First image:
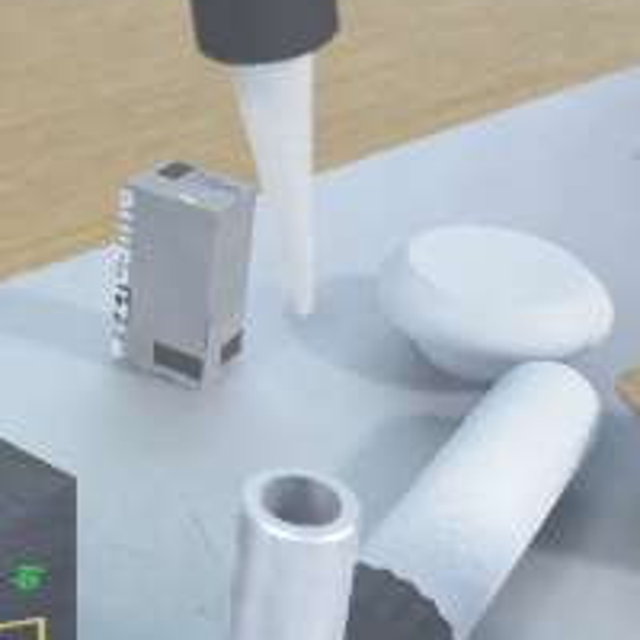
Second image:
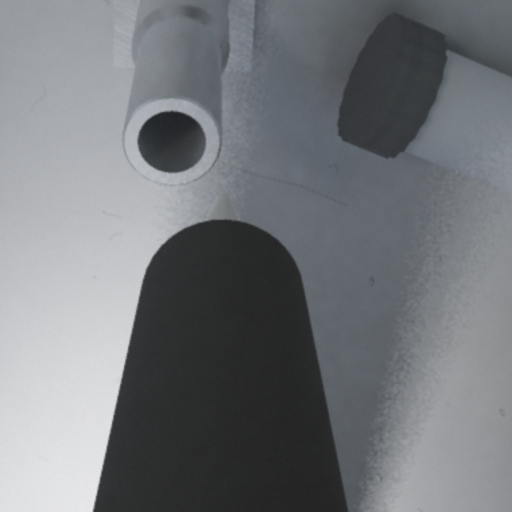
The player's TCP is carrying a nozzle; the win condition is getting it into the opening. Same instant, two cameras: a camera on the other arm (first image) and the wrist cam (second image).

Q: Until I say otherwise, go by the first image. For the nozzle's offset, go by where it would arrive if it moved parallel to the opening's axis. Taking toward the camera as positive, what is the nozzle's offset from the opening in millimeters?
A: -8.5 mm
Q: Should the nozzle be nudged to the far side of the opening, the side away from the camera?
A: No
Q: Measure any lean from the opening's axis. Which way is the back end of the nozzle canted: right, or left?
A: It's canted left.
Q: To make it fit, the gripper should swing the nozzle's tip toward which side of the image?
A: Left
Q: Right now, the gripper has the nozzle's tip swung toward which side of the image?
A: Right
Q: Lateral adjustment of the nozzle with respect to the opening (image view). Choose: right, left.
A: Right
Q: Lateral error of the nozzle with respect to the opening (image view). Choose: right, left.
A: Left
